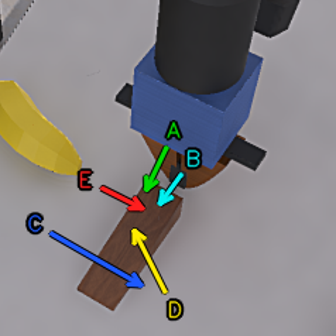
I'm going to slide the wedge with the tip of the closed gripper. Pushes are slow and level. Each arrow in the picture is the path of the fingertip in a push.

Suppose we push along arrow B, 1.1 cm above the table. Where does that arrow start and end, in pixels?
From [181, 174] to [160, 203]

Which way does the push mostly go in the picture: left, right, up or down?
down

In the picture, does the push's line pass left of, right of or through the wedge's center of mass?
Through it

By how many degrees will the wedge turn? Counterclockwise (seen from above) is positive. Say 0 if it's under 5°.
0
